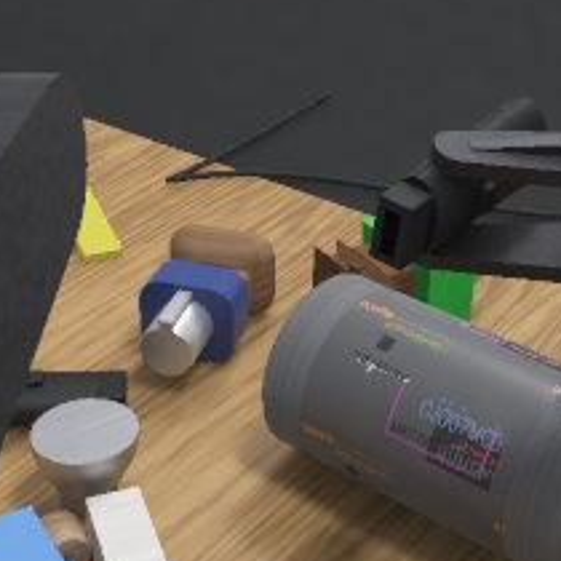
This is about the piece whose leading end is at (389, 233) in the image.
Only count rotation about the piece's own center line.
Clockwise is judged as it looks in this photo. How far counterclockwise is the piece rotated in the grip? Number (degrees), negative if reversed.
4
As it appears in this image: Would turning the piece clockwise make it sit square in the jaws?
yes
